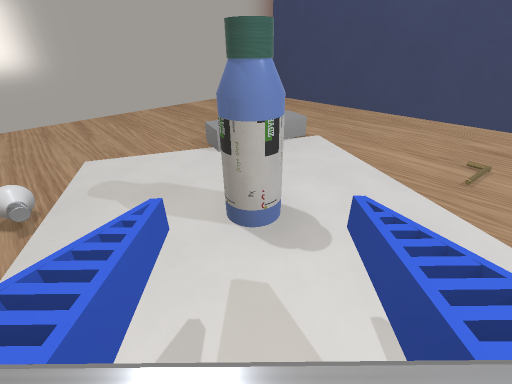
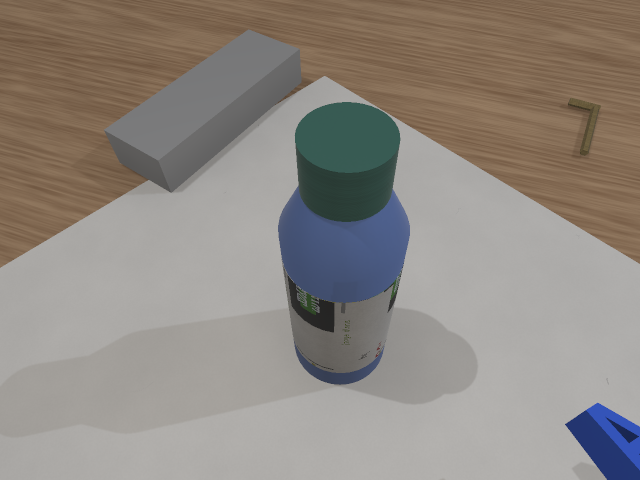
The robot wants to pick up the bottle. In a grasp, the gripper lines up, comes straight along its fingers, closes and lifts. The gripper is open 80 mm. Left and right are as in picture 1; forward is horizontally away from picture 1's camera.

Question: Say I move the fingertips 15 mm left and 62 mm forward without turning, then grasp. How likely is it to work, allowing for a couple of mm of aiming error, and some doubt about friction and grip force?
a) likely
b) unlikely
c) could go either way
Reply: b

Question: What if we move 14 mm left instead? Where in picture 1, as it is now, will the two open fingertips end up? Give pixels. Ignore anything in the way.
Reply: (134, 214) and (318, 212)

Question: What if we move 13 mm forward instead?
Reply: (174, 198) and (340, 196)

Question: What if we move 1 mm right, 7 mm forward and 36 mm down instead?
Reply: (184, 262) and (335, 260)

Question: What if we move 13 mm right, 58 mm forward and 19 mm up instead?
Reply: (210, 131) and (345, 129)
